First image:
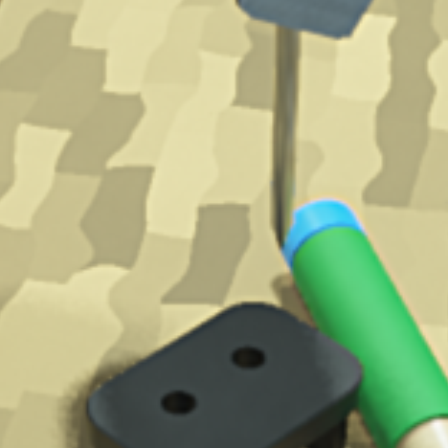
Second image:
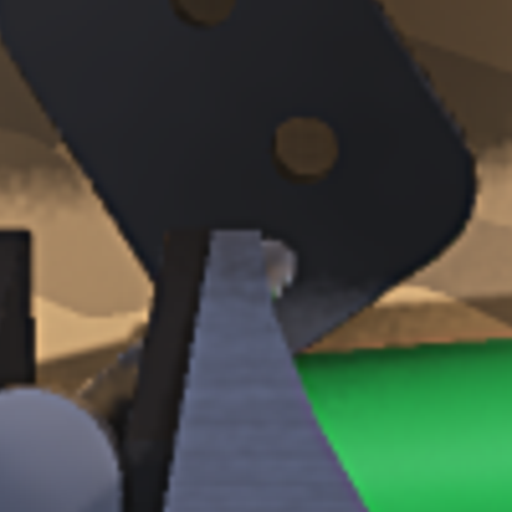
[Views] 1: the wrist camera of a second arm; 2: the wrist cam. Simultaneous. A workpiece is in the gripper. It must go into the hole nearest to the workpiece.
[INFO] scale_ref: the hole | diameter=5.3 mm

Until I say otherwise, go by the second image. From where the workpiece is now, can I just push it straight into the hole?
Not yet. Swing the workpiece's tail end 5° right and 3° toward the bottom of the picture, pivoting on its tip. Move the workpiece 3.8 mm toward the top of the picture. Then slide it straight in.
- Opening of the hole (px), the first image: (248, 357)
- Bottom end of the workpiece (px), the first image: (280, 248)
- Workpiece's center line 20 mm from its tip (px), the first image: (284, 134)
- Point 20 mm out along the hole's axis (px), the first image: (254, 250)
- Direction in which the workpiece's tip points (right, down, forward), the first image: [0.05, 0.62, 0.79]
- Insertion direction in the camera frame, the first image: [0.00, 0.69, 0.73]
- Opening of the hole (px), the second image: (303, 150)
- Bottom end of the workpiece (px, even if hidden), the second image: (283, 254)
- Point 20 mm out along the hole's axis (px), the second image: (283, 197)
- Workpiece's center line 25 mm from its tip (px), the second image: (206, 325)
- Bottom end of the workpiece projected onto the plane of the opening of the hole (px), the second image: (303, 200)
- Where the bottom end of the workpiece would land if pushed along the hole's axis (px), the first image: (272, 355)

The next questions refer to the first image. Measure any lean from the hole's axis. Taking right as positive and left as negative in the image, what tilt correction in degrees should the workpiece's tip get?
-2°

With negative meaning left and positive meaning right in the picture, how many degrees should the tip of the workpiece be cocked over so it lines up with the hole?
-2°

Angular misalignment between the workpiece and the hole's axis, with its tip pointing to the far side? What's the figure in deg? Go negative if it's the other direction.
6
